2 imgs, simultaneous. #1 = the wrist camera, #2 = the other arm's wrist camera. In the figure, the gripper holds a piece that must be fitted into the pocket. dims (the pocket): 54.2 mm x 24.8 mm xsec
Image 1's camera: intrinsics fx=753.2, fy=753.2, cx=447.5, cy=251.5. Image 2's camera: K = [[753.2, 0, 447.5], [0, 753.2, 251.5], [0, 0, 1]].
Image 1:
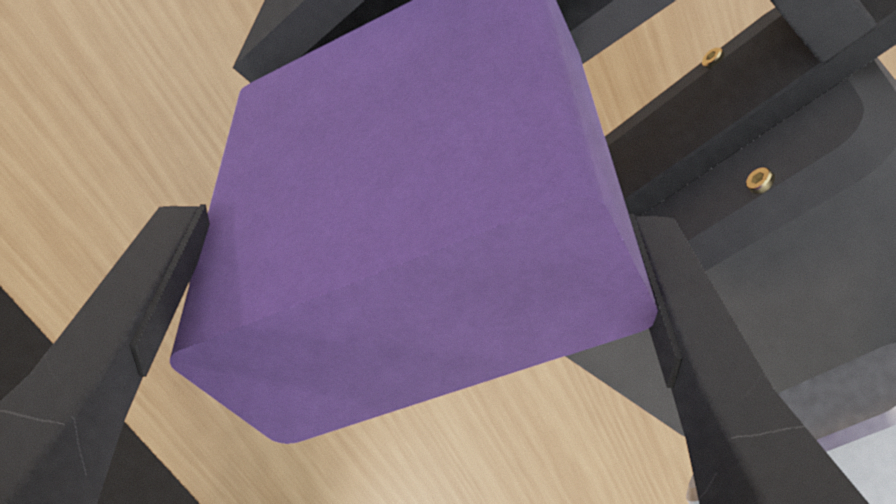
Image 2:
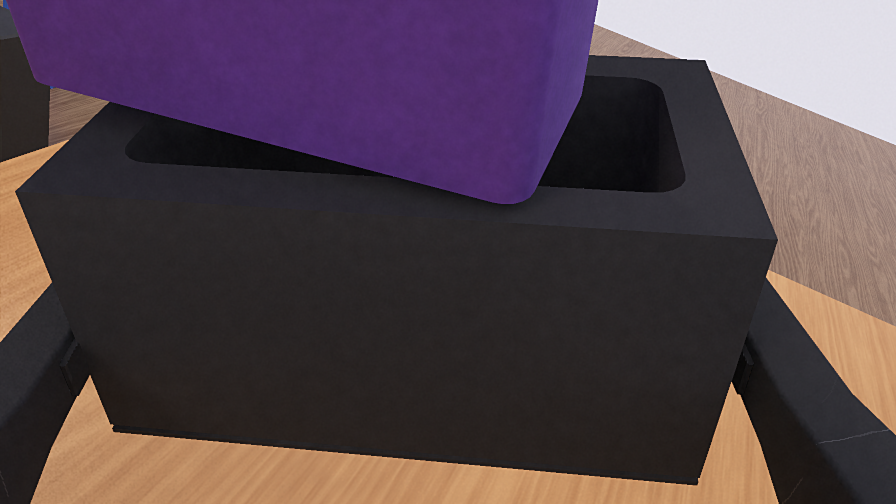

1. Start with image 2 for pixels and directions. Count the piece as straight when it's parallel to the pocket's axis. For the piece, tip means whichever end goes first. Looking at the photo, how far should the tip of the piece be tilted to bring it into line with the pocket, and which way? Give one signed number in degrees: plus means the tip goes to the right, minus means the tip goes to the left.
2°
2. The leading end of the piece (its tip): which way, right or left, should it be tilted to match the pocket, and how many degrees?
Right, 2°
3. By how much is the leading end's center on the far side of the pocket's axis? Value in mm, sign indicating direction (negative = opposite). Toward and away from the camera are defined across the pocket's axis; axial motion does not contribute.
+1.6
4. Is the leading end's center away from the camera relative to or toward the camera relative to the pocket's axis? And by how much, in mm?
away, 1.6 mm
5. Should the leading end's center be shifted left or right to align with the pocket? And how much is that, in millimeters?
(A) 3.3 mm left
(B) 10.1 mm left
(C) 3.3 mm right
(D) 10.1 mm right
D
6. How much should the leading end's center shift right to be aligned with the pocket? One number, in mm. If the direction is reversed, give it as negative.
+10.1
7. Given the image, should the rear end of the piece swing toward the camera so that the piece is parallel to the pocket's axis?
no
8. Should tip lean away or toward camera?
toward
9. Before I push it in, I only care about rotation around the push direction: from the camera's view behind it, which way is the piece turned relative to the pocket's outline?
Clockwise
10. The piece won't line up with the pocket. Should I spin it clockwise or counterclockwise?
Spin it 14° counterclockwise.
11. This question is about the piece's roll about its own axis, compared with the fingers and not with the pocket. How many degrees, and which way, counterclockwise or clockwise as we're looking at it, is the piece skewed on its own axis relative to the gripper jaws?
28 degrees counterclockwise
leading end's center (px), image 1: (407, 79)
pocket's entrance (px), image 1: (452, 28)
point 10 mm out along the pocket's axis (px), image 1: (450, 60)
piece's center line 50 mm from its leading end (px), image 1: (410, 320)
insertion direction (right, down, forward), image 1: [0.05, -0.70, 0.71]
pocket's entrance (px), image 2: (411, 115)
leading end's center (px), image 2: (311, 80)
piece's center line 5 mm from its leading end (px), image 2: (307, 35)
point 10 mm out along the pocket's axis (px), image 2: (408, 22)
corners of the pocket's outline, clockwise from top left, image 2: (206, 57), (659, 78), (691, 195), (111, 160)
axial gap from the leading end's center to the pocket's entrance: 3.8 mm
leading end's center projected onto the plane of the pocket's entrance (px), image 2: (315, 114)
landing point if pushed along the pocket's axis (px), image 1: (409, 67)
